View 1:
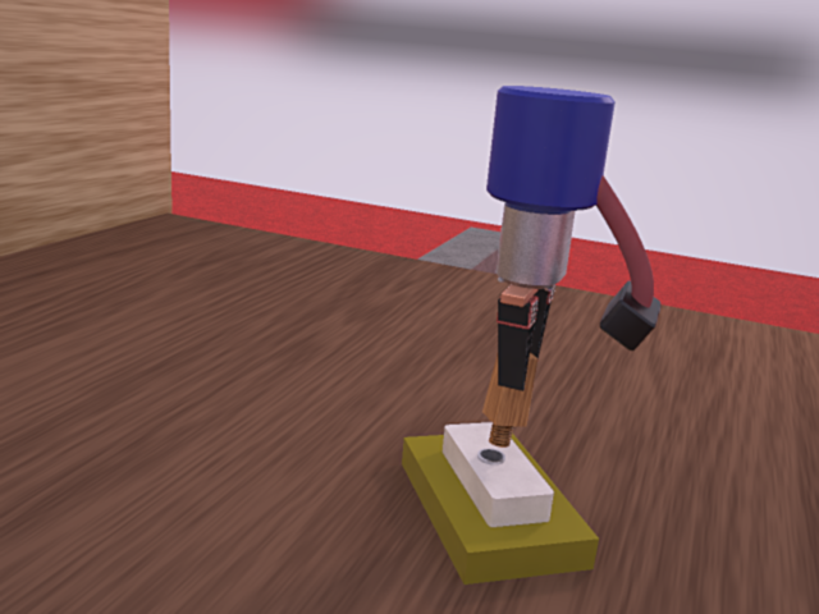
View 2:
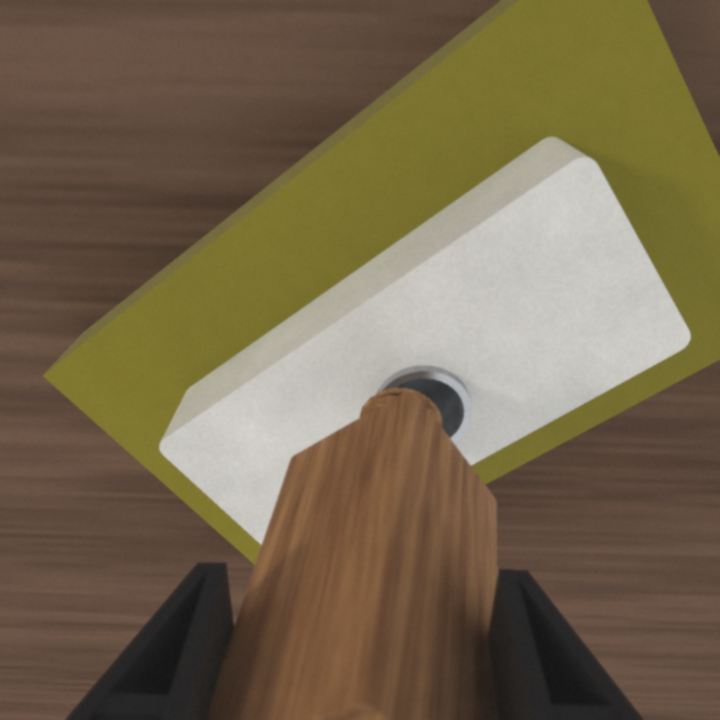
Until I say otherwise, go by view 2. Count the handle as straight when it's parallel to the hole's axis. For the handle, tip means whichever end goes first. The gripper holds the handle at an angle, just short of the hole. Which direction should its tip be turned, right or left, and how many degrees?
Left, 7 degrees
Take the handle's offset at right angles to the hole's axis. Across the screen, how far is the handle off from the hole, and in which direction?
4 mm to the left
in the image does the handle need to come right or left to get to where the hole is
right
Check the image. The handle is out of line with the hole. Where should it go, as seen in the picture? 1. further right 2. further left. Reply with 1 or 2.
1
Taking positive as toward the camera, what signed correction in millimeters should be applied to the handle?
-4 mm
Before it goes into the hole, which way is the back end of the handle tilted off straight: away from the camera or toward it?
The back end is tilted 4° toward the camera.
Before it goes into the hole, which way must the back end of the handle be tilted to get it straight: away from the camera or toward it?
The back end must be tilted 4° away from the camera.
